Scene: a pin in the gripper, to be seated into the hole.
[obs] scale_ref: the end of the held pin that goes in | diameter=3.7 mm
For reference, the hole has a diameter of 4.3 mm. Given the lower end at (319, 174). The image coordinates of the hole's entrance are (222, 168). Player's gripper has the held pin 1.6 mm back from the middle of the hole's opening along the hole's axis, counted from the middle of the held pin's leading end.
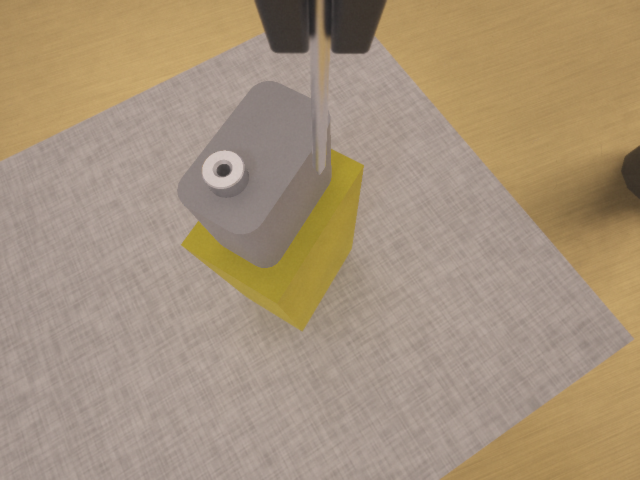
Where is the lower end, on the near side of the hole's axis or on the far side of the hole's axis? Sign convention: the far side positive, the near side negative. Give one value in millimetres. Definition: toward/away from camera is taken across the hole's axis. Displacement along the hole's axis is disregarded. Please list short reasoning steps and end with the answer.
Lower end at (319, 174), hole at (222, 168)
Gap along the axis ≈ 1.6 mm
Pushed straight in, it lands at (319, 177)
Its miss has a component of 37.3 px to the near side
Scale that way ≈ 2.98 px/mm
Offset = 37.3 / 2.98 = 12.5 mm
Answer: -12.5

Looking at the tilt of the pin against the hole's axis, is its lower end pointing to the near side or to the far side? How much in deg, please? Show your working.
Lower end at (319, 174)
50 mm back along its center line: (320, 23)
If it were straight, that would be at (307, 31)
The difference has a component of 4.7 px to the far side
At about 4.71 px/mm, that's 4.7 / 4.71 = 1.0 mm
Its rear end leans asin(1.0 / 50) = 1° that way, so its lower end points to the near side
Answer: 1° to the near side

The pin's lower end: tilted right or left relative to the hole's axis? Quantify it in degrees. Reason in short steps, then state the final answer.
Lower end at (319, 174)
50 mm back along its center line: (320, 23)
If it were straight, that would be at (307, 31)
The difference has a component of 15.0 px right
At about 5.9 px/mm, that's 15.0 / 5.9 = 2.5 mm
Its rear end leans asin(2.5 / 50) = 3° that way, so its lower end points left
Answer: 3° left

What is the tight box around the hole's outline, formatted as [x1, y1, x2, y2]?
[215, 162, 229, 174]

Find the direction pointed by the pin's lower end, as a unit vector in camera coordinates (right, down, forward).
[-0.01, 0.35, 0.94]

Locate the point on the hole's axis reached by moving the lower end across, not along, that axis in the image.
(221, 166)
